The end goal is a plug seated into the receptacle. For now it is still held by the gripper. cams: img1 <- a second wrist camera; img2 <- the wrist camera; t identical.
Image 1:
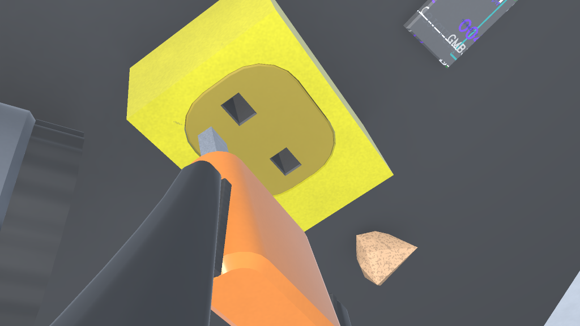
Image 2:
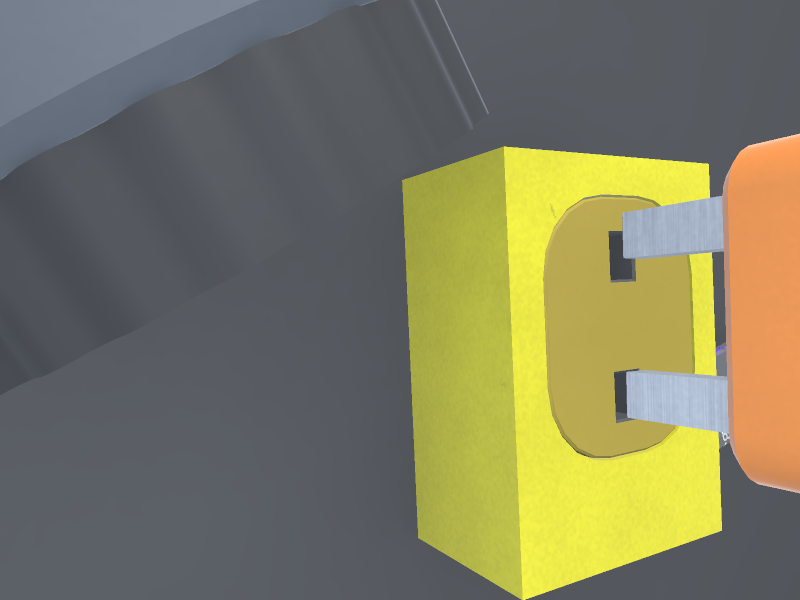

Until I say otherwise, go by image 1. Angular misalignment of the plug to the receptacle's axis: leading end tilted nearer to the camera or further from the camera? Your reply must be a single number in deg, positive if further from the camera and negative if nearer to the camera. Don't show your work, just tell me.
+1.6
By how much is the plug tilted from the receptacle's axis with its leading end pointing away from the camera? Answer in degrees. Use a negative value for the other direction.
+1.6
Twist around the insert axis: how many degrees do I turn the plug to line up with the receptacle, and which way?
2.4°, counterclockwise
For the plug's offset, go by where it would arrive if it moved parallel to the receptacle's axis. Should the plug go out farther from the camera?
No
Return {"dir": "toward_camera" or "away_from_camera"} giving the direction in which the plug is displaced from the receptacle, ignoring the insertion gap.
{"dir": "away_from_camera"}
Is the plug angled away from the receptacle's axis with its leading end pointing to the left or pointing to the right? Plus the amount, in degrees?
1.1 degrees left
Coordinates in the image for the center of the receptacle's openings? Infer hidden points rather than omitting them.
(263, 136)
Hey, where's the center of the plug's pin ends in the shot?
(237, 167)
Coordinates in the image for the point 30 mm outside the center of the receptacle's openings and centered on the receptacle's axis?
(286, 209)
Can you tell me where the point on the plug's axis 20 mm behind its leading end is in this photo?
(250, 217)
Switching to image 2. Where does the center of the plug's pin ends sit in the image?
(631, 314)
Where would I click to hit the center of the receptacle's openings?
(625, 326)
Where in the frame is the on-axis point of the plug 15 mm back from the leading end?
(733, 313)
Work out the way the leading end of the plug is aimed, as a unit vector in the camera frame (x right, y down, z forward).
[-0.52, 0.02, 0.86]
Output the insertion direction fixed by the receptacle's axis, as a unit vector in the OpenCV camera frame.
[-0.49, 0.01, 0.87]
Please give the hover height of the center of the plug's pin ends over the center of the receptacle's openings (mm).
9
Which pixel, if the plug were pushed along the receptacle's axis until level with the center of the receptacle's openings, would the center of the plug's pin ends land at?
(586, 313)
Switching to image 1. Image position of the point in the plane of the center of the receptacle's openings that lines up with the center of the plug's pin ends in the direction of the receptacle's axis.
(233, 148)
